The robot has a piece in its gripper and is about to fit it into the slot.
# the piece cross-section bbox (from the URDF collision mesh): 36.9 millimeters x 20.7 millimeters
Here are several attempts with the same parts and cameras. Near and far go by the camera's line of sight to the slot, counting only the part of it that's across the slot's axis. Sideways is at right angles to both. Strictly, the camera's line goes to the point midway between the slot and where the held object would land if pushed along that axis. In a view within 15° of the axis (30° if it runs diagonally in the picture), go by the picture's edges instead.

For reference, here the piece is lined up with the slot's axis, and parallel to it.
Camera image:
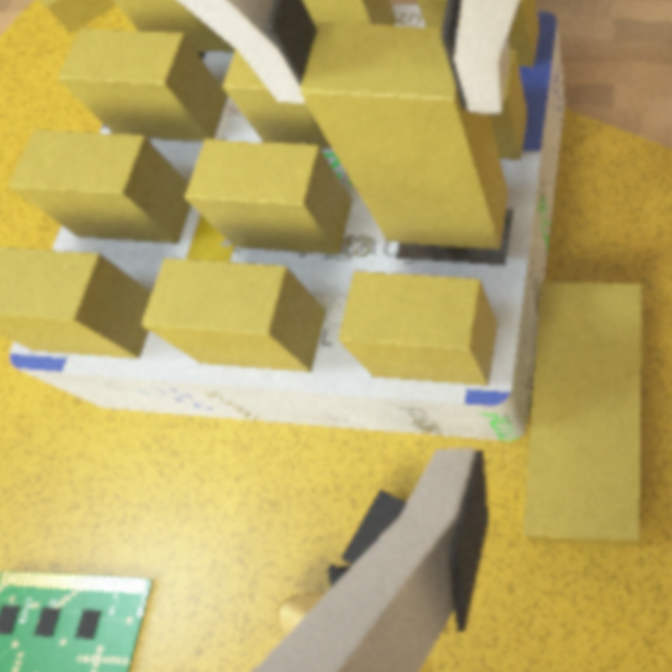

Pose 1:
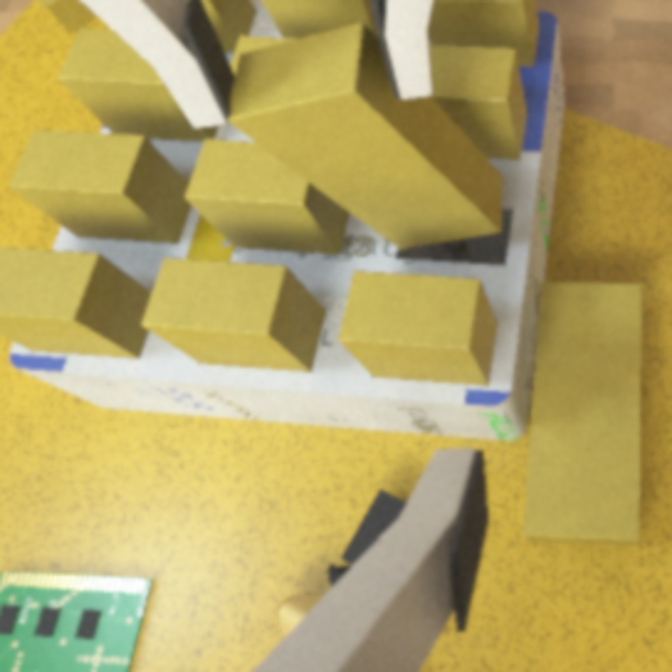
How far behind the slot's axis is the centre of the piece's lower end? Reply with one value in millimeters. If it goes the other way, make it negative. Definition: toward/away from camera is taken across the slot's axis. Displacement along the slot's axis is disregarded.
3.5

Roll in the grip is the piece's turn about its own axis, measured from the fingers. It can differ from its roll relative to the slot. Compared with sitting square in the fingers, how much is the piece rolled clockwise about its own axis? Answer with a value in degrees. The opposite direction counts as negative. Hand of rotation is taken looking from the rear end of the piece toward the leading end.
10

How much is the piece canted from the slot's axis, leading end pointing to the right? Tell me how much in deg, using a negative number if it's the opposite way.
16

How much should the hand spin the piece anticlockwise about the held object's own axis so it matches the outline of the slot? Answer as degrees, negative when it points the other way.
-6

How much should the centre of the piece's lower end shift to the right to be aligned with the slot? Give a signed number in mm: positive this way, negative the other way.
-1.4

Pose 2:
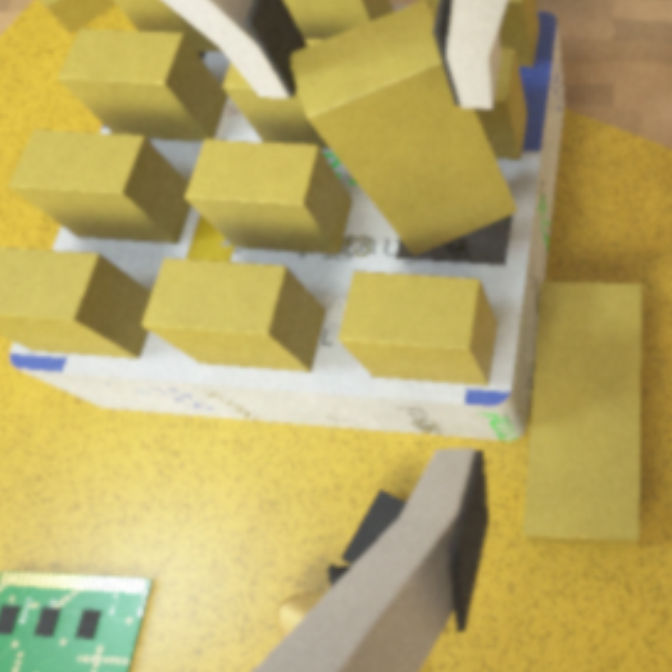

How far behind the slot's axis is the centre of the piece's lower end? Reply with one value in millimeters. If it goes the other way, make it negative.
3.7

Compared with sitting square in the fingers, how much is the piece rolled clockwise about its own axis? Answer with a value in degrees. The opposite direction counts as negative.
-28

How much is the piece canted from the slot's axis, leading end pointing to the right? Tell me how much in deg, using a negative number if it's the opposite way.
5

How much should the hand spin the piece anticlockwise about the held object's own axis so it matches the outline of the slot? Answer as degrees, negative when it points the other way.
-28

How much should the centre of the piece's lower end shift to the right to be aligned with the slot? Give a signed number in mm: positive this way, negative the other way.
-3.5

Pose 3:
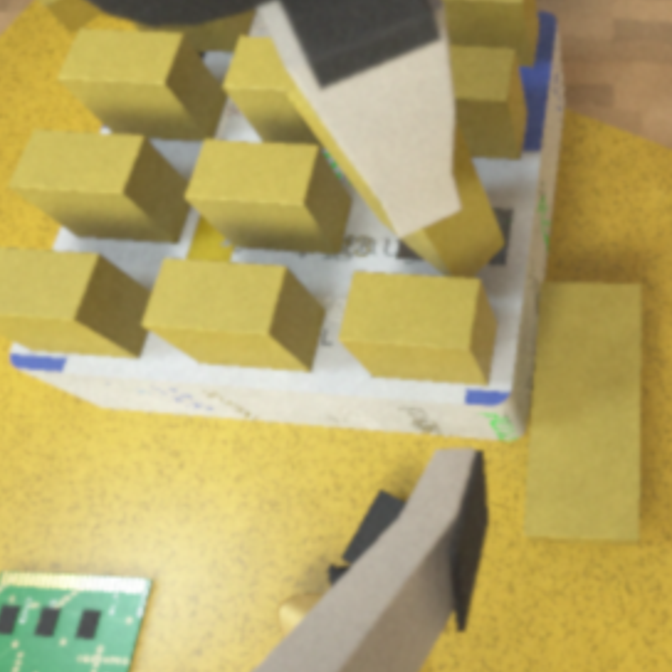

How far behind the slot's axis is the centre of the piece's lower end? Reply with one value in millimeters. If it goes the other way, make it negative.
-3.4

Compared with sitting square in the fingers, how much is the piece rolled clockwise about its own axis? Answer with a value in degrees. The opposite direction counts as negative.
-22

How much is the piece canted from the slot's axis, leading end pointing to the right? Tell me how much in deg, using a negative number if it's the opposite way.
2

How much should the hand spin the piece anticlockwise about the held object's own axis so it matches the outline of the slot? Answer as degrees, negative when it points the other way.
35

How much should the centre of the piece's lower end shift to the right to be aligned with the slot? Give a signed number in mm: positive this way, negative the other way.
3.8

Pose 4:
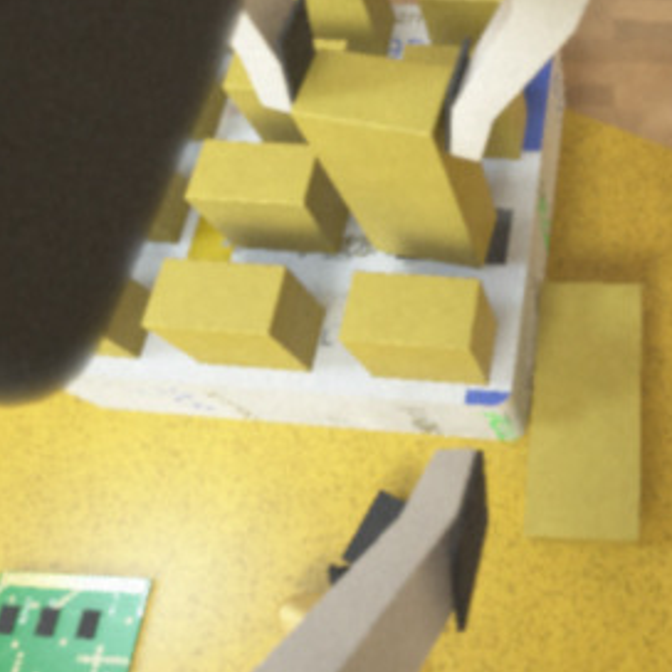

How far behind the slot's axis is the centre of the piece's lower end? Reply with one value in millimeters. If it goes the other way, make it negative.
2.6

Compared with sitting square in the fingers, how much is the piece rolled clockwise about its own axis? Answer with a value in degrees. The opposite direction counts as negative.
0

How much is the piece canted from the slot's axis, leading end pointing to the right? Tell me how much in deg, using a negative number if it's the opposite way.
0

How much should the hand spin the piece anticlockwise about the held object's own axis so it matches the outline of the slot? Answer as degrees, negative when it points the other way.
7

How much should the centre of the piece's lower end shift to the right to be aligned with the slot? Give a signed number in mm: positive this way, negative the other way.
5.5

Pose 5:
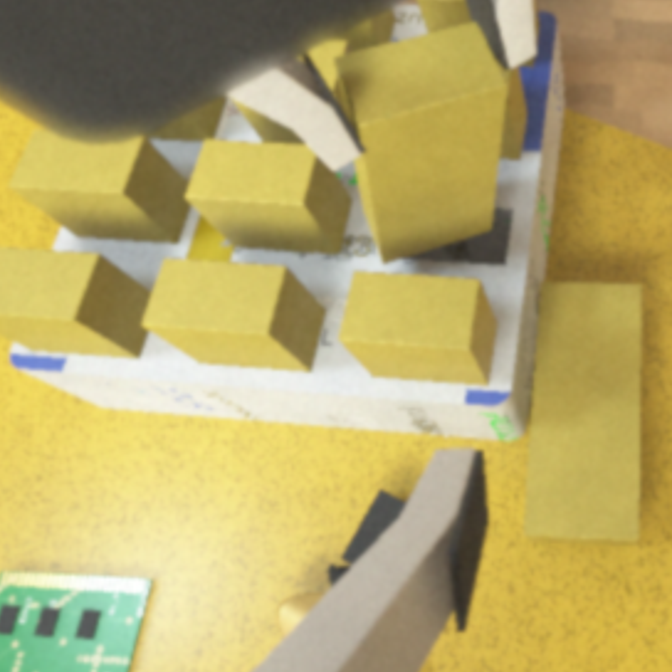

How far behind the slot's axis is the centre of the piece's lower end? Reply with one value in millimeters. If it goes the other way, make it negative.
3.7

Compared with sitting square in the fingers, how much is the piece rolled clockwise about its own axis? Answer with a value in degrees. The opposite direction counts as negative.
11

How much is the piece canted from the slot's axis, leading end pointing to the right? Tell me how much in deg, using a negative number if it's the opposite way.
-9

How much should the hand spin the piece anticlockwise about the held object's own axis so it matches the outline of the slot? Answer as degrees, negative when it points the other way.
-28

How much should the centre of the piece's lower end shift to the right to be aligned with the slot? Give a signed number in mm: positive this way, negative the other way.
6.6
